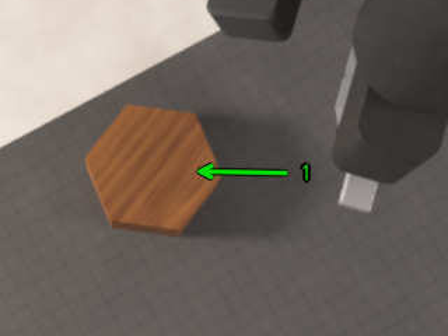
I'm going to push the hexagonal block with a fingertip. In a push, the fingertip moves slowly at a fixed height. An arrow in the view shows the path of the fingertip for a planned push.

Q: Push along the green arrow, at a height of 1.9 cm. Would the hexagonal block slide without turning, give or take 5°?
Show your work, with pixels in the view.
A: The push goes from [285, 173] to [200, 171].
In the view, it goes mostly left.
The center of mass is at [152, 171].
The push's line passes through the center of mass.
Pushing left, through the center of mass, slides it with almost no turn.
Answer: Yes
